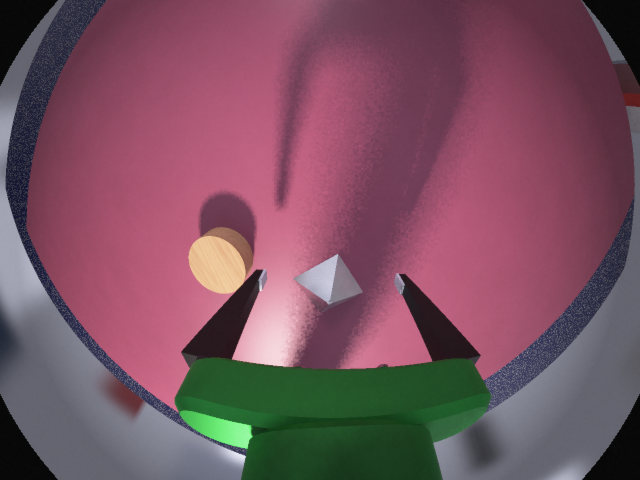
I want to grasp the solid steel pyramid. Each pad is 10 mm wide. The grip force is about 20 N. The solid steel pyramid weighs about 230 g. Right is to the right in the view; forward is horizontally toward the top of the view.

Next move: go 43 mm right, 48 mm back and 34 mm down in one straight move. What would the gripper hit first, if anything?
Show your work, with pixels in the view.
Path of the gripper's tip: (331, 277) to (369, 298)
Height above the table: 38 mm to 4 mm
After 55 mm, a finger hits the solid steel pyramid at (308, 289).
Answer: The solid steel pyramid
